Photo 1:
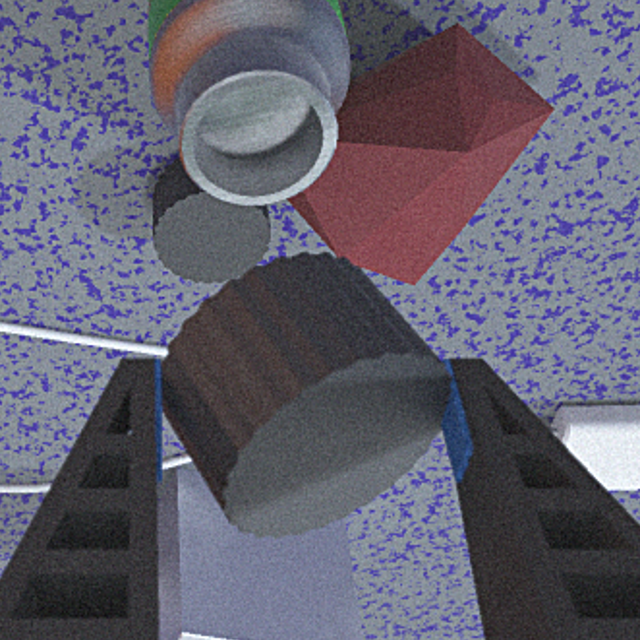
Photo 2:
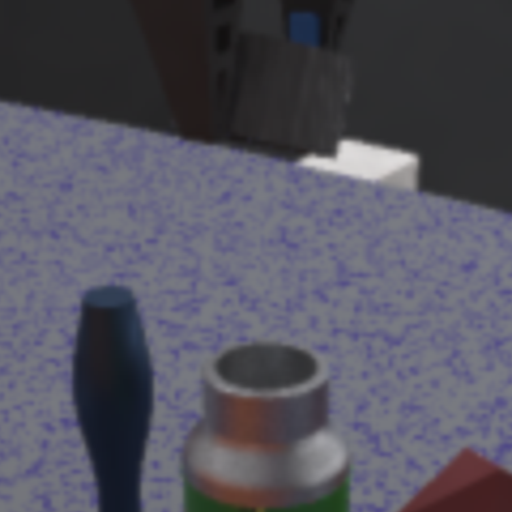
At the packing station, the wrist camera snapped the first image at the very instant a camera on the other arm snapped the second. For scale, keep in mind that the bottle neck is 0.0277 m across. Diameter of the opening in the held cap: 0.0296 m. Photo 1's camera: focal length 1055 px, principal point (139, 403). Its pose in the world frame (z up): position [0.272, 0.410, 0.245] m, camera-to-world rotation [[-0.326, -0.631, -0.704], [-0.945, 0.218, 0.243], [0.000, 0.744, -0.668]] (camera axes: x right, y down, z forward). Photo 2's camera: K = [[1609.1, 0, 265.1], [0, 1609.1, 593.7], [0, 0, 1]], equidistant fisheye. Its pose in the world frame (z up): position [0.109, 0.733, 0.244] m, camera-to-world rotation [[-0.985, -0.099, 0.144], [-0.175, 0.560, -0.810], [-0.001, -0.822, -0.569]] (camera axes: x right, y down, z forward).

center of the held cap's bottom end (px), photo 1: (266, 349)
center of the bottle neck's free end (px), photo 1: (257, 143)
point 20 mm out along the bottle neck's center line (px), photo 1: (267, 215)
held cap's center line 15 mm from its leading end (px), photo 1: (320, 424)
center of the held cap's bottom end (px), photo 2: (253, 141)
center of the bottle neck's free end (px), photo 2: (266, 366)
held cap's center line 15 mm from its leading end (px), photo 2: (269, 69)
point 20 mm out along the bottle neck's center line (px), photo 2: (266, 281)
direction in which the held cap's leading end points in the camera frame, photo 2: [-0.21, 0.95, 0.23]
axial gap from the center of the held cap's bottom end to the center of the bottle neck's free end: 52 mm
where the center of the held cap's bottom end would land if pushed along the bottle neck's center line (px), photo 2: (254, 370)
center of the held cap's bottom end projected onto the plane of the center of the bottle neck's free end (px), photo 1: (242, 137)
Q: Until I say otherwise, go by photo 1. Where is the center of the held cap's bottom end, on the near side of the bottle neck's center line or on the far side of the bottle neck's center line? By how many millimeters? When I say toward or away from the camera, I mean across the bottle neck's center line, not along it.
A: 2 mm to the near side
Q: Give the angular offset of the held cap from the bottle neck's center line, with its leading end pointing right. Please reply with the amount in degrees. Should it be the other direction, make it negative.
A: -24
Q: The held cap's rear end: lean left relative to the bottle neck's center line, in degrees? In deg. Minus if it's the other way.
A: -24
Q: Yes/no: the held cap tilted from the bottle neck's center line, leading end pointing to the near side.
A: yes
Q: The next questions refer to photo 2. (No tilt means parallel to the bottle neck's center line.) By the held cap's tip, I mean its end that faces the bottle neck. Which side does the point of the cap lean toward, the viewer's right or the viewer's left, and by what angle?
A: The viewer's left, 12°
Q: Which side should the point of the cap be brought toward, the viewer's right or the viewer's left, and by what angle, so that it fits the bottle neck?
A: The viewer's right, 12°
